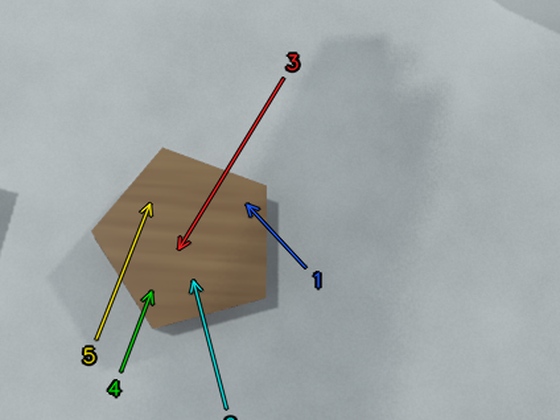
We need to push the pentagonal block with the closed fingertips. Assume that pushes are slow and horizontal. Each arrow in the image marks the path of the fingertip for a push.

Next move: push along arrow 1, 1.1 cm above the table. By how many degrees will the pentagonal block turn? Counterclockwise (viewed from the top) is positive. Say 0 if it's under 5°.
23
